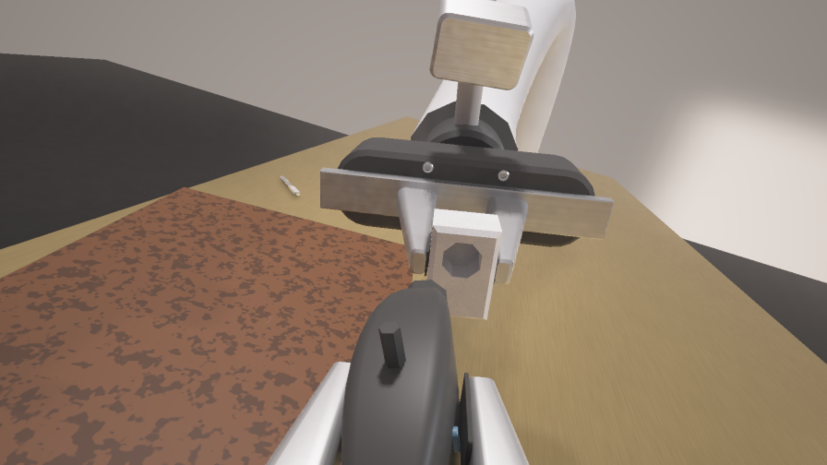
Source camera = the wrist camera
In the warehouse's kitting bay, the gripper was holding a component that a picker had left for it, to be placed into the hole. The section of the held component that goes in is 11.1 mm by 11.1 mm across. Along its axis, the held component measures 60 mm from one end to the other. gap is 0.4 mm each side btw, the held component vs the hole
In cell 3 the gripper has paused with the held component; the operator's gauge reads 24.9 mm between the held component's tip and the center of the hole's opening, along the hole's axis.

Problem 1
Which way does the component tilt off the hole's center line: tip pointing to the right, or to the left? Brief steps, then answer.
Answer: Tip at [425, 297]
30 mm back along its center line: [413, 383]
If it were straight, that would be at [417, 379]
The difference has a component of 4.3 px to the left
At about 5.14 px/mm, that's 4.3 / 5.14 = 0.8 mm
Its back end leans asin(0.8 / 30) = 2° that way, so its tip points to the right
So: right
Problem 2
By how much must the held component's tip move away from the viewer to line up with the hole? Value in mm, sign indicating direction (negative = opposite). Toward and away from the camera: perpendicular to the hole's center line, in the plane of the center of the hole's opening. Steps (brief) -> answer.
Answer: Tip at [425, 297], hole at [461, 260]
Gap along the axis ≈ 24.9 mm
Pushed straight in, it lands at [429, 255]
Its miss has a component of 4.8 px toward the viewer
Scale that way ≈ 2.9 px/mm
Offset = 4.8 / 2.9 = 1.7 mm
So: 1.7
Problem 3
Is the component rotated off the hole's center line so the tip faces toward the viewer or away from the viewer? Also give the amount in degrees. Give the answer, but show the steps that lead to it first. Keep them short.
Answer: Tip at [425, 297]
30 mm back along its center line: [413, 383]
If it were straight, that would be at [417, 379]
The difference has a component of 3.6 px away from the viewer
At about 4.05 px/mm, that's 3.6 / 4.05 = 0.9 mm
Its back end leans asin(0.9 / 30) = 2° that way, so its tip points toward the viewer
So: toward, 2 degrees
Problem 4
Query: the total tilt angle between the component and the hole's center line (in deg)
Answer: 2 degrees
